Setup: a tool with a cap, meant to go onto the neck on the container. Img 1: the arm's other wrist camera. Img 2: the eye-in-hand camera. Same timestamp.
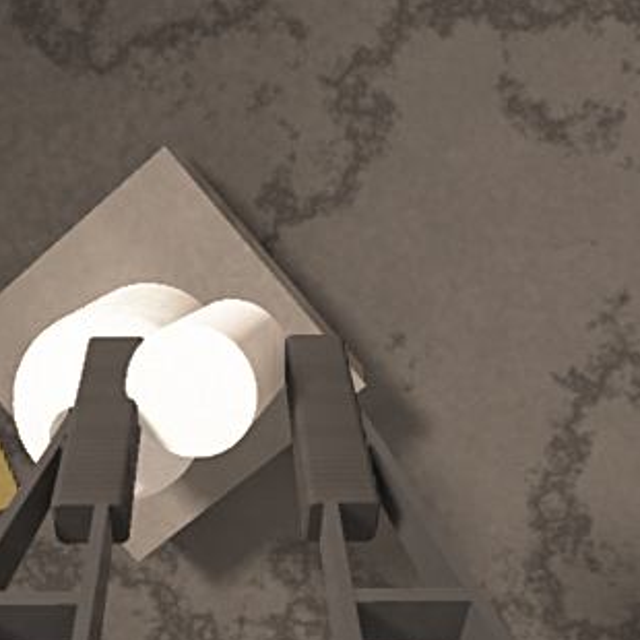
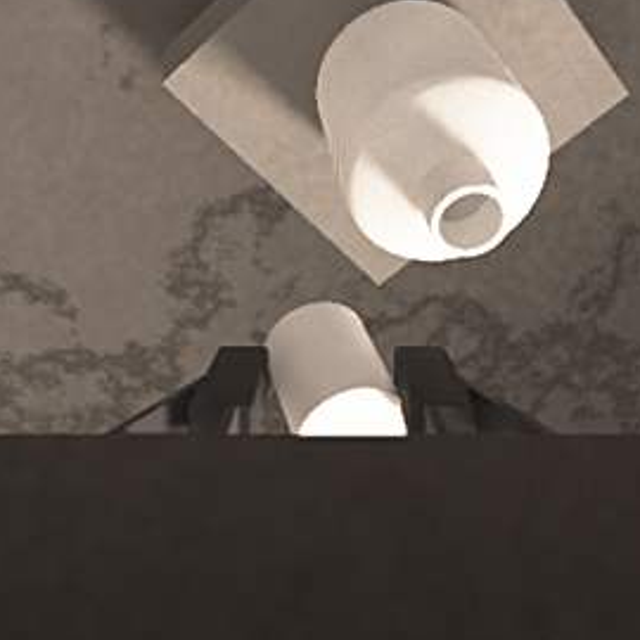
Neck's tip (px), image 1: x=80, y=437
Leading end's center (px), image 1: x=235, y=355
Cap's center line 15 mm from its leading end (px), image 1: x=211, y=374
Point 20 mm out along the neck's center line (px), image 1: x=46, y=474
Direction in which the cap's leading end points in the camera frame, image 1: [0.27, -0.13, 0.95]
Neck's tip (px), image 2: x=471, y=222
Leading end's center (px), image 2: x=314, y=343
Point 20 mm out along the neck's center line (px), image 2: x=499, y=279
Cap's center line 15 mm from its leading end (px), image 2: x=336, y=393
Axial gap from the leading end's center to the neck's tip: 9 mm
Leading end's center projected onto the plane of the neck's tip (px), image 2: x=308, y=316
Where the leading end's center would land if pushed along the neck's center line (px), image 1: x=240, y=344
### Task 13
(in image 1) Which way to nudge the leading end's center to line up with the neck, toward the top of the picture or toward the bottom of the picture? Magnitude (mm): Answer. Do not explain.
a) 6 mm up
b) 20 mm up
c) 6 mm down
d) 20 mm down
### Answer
d
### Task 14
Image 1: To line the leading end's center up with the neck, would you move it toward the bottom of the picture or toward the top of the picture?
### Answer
Down
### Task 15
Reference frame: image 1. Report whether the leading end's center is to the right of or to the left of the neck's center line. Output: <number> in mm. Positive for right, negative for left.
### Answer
32
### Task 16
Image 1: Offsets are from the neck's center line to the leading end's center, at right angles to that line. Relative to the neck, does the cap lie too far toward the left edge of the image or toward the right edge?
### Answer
It lies too far toward the right edge.
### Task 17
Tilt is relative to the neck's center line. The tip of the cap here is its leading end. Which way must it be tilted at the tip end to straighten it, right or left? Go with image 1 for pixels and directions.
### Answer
left
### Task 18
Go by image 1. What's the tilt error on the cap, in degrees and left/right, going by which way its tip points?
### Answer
9° right
